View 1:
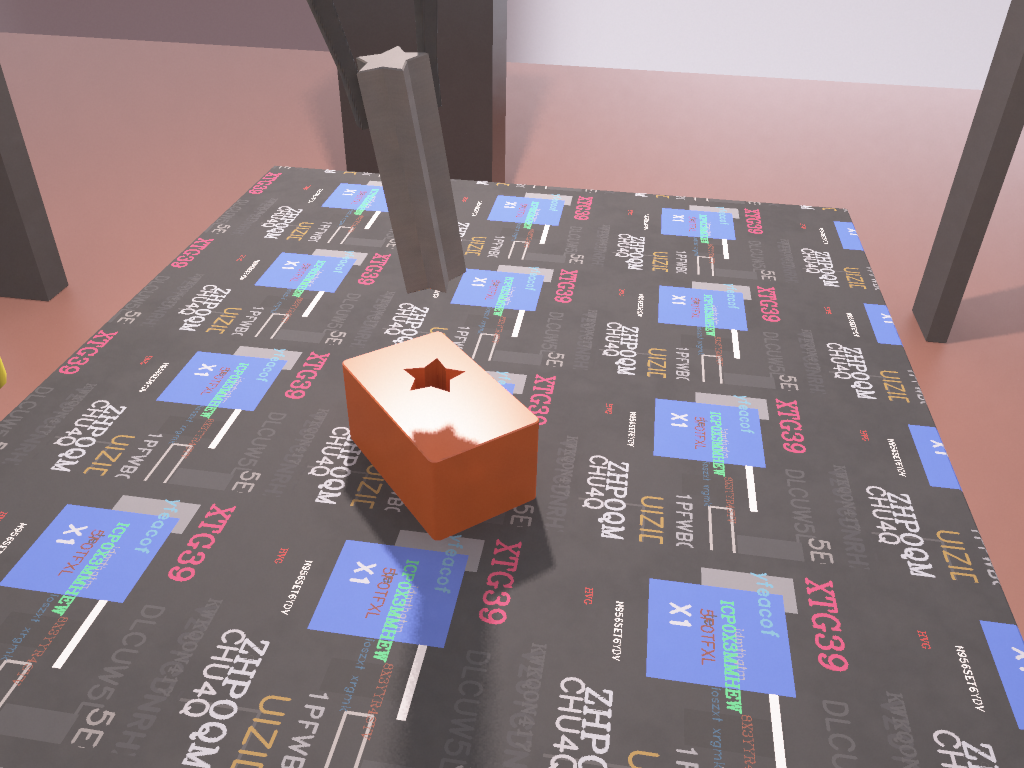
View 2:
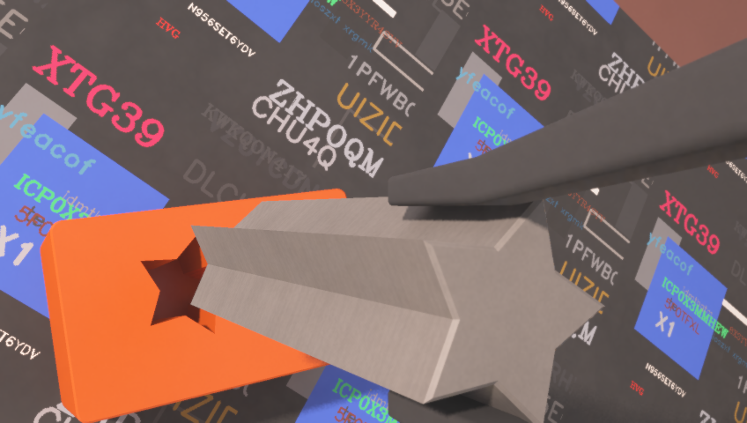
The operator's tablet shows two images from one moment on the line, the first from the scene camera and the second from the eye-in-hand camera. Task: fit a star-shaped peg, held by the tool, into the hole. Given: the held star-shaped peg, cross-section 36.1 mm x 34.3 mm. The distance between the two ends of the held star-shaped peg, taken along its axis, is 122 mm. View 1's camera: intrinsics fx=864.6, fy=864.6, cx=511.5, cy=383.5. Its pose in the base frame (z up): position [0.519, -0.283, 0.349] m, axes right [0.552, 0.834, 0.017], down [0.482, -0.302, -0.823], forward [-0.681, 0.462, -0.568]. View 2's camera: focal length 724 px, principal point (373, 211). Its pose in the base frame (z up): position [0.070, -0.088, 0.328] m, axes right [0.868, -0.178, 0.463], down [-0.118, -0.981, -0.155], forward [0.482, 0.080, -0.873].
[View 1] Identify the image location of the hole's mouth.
(433, 375)
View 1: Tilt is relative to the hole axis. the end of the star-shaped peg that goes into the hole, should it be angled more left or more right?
left
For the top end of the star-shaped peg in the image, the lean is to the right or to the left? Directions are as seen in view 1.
left
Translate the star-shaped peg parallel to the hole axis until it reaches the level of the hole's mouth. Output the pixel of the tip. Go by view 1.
(436, 374)
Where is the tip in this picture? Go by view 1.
(433, 278)
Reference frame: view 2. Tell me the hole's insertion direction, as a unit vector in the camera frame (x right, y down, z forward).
[-0.46, 0.16, 0.87]
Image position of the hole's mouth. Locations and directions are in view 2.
(190, 285)
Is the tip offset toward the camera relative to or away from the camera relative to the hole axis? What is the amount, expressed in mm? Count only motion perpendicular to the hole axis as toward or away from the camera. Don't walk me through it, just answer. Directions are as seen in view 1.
away, 1 mm
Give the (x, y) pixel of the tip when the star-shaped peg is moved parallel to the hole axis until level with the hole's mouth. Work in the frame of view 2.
(189, 278)
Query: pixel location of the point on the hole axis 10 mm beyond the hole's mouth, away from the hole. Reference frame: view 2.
(196, 283)
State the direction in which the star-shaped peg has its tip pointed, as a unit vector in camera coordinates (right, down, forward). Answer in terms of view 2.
[-0.48, 0.00, 0.88]
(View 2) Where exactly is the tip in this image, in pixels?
(242, 262)
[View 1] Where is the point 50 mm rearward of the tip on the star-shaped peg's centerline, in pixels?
(416, 198)
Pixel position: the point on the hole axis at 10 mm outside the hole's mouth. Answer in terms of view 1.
(432, 362)
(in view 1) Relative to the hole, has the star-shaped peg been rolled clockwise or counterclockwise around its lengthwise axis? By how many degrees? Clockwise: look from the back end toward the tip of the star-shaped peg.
clockwise, 7 degrees
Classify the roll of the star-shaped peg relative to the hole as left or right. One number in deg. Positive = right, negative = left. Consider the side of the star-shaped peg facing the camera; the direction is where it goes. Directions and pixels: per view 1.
-7
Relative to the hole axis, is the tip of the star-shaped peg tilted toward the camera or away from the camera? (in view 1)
away
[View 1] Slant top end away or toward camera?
away
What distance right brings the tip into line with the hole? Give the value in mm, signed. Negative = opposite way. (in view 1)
-2
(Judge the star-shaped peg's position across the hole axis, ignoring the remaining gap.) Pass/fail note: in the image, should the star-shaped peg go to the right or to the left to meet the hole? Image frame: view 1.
To the left
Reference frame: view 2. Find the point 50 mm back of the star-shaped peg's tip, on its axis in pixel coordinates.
(311, 275)
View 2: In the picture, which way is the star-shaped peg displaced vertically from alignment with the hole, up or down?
Up
